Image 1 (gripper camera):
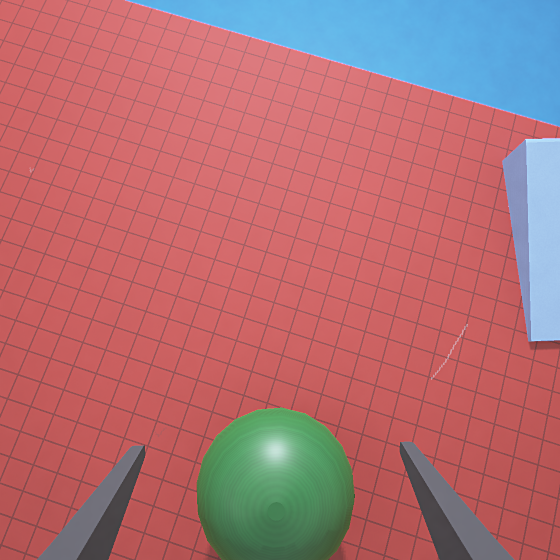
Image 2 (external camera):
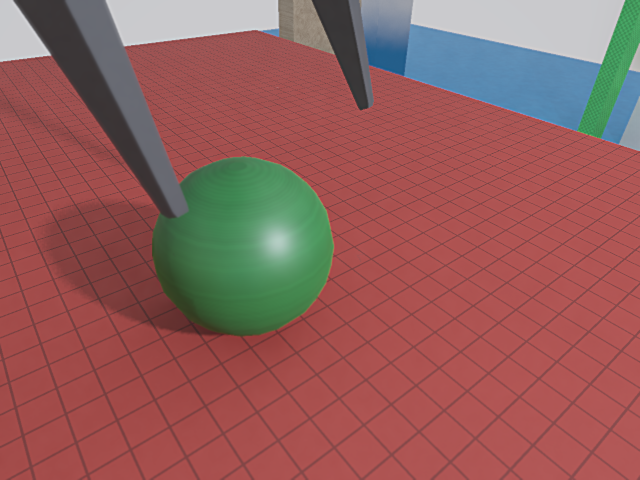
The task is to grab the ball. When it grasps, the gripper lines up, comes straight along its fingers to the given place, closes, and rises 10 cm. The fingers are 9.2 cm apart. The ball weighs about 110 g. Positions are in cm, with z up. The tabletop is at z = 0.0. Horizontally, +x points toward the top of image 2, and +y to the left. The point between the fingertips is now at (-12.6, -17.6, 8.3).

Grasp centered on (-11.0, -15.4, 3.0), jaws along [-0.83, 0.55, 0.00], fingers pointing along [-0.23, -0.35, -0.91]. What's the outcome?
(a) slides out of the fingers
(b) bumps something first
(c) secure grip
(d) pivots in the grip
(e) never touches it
c
